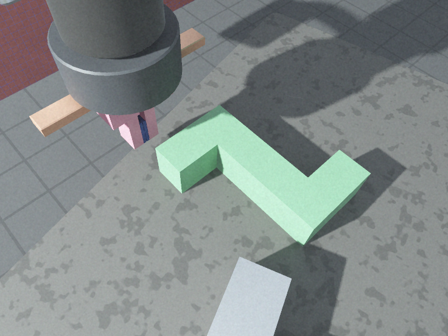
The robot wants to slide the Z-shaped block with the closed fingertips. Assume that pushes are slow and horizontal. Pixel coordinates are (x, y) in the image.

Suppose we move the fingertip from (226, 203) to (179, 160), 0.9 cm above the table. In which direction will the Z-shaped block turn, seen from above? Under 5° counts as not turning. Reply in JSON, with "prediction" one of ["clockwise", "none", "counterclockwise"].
{"prediction": "clockwise"}
